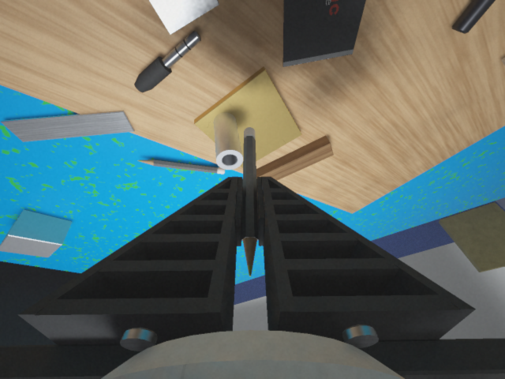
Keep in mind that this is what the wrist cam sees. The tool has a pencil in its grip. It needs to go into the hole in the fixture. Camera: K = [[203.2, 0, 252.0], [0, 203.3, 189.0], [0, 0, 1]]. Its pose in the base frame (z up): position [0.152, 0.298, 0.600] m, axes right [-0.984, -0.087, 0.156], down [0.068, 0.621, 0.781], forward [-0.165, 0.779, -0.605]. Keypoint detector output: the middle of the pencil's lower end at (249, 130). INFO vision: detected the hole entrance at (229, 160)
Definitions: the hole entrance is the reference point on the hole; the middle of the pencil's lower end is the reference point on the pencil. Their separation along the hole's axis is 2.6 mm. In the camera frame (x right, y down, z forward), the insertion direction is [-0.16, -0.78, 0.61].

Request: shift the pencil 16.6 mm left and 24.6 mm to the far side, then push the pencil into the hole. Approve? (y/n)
No. Swing the pencil's tail end 8° right, pivoting on its leading end. Then make that move, and push it straight in.

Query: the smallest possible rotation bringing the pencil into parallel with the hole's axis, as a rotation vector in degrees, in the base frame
[2, -8, 0]

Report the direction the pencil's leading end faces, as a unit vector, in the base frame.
[-0.14, -0.03, -0.99]

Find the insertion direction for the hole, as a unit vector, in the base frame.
[0.00, 0.00, -1.00]

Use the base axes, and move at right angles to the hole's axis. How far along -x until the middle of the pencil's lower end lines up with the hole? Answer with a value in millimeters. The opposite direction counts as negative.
-12.2

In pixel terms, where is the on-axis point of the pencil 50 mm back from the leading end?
(249, 195)

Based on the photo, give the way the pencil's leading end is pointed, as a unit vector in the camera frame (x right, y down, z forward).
[-0.01, -0.80, 0.60]

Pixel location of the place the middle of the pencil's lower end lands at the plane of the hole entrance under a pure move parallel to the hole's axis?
(248, 128)

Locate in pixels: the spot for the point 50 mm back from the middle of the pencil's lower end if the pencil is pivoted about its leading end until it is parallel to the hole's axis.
(264, 193)

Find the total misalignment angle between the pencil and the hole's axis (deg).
8°
